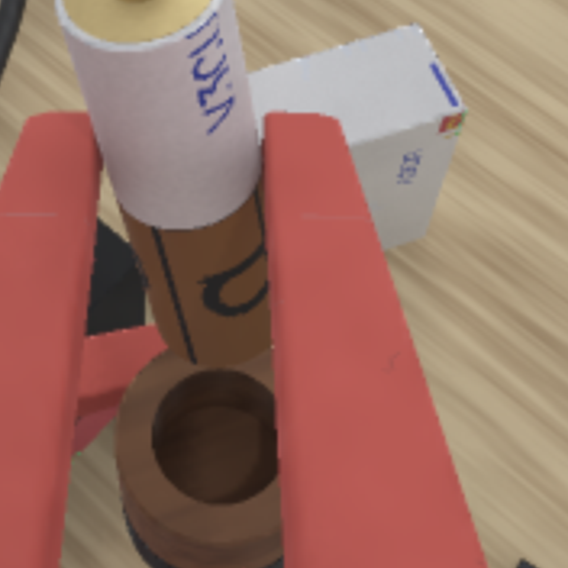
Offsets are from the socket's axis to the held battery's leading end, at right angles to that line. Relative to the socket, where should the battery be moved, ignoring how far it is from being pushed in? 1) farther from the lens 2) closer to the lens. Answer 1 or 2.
2
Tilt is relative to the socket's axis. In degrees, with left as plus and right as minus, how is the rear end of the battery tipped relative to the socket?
+8°
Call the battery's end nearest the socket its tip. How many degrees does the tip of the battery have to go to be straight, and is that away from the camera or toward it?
8°, away from the camera
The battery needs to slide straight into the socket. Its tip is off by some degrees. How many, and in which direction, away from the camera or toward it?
8 degrees, toward the camera.
